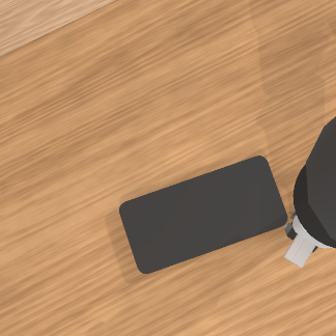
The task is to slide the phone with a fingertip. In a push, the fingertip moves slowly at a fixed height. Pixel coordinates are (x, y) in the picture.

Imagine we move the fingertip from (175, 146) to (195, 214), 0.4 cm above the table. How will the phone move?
It slides, and turns counterclockwise by about 15° (seen from above).
